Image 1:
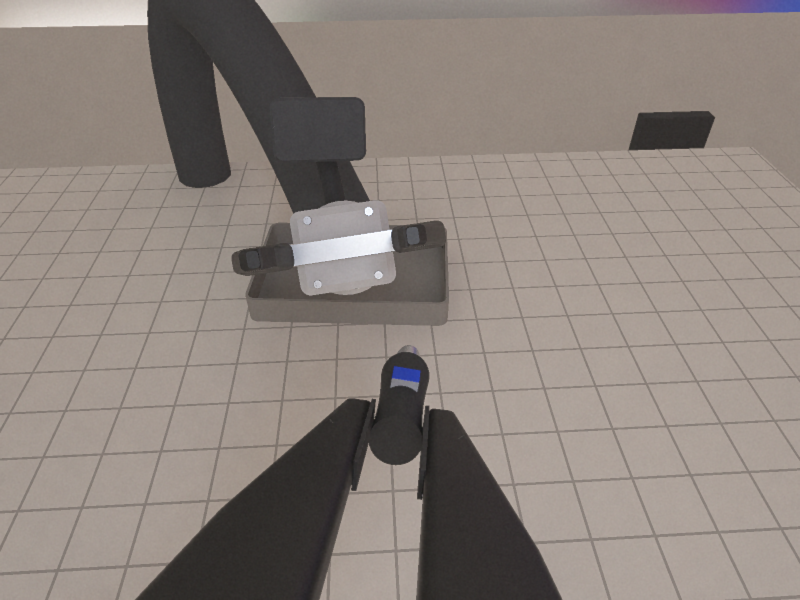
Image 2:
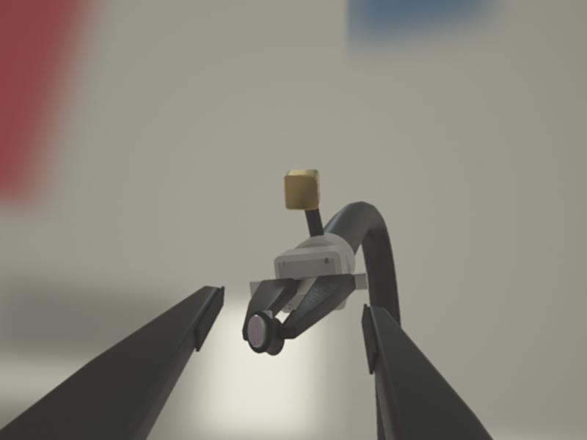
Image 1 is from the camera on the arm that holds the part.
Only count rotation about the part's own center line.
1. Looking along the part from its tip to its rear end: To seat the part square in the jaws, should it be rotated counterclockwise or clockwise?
Clockwise
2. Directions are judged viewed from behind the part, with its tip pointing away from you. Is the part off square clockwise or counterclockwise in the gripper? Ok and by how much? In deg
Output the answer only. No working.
Clockwise, 3°
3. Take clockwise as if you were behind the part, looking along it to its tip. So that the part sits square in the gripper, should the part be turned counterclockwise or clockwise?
Counterclockwise
